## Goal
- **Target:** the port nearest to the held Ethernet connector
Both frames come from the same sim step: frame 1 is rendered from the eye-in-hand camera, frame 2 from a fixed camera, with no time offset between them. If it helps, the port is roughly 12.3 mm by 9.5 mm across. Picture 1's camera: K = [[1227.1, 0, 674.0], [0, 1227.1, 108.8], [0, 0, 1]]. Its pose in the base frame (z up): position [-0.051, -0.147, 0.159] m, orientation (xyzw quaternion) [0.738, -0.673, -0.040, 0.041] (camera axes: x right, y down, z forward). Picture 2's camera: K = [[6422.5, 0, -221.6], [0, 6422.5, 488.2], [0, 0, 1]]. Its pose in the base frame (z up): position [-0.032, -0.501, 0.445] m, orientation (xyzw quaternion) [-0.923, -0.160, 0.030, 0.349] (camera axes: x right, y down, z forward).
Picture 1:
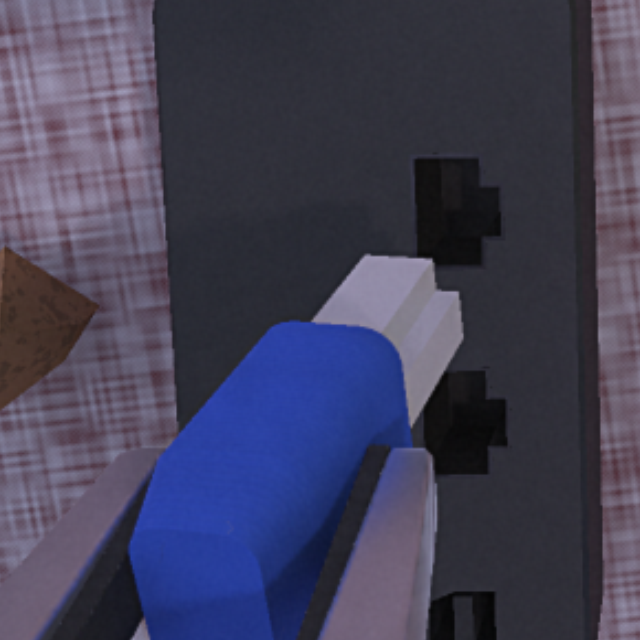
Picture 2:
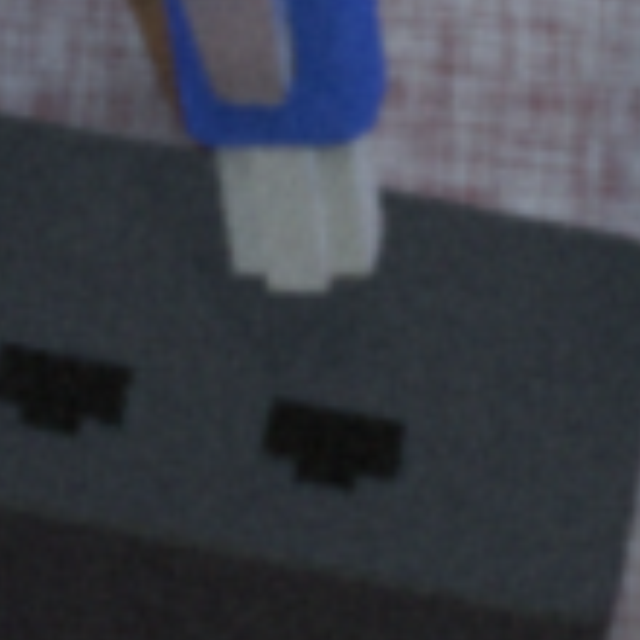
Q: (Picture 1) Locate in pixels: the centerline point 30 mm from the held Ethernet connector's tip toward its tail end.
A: (257, 526)
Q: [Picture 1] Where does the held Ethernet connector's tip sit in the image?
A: (406, 309)
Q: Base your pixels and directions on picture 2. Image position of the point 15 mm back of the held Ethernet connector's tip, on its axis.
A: (287, 109)
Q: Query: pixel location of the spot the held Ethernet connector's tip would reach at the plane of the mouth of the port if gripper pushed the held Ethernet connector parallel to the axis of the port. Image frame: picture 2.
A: (279, 429)
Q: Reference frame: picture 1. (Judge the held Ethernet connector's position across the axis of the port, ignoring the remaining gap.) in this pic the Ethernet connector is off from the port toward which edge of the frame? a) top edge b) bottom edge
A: b
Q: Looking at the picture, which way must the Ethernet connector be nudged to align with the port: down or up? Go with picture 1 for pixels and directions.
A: Up
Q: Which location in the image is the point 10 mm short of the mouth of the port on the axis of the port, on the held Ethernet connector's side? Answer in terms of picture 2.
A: (347, 363)
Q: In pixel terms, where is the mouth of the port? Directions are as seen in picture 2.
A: (333, 439)
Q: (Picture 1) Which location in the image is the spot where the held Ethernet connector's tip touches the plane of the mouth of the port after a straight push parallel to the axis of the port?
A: (450, 254)
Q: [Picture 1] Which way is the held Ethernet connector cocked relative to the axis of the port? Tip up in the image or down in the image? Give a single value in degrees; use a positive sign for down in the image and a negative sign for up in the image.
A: -15
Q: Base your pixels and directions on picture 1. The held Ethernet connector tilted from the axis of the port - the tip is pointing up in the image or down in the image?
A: up
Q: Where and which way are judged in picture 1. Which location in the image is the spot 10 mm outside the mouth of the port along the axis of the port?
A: (430, 231)
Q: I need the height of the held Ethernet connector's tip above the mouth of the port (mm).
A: 23 mm
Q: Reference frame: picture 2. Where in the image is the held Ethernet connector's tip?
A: (309, 253)
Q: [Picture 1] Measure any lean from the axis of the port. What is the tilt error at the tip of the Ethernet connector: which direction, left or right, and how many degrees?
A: Right, 9°
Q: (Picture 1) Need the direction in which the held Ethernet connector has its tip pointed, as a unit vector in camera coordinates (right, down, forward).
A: [0.16, -0.37, 0.91]
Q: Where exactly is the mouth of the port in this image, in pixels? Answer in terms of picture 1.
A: (448, 212)
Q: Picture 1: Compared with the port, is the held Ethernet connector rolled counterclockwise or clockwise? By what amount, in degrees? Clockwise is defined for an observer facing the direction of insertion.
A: clockwise, 1 deg
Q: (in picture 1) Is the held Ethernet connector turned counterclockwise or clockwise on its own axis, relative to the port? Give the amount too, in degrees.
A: clockwise, 1 deg
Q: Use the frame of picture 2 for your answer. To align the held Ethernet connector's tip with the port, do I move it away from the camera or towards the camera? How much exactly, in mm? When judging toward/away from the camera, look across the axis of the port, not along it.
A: 0 mm
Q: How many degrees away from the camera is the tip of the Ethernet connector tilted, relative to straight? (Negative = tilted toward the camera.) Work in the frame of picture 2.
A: -10°
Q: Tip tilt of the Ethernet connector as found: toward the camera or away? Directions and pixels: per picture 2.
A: As found, the tip is tilted 10° toward the camera.
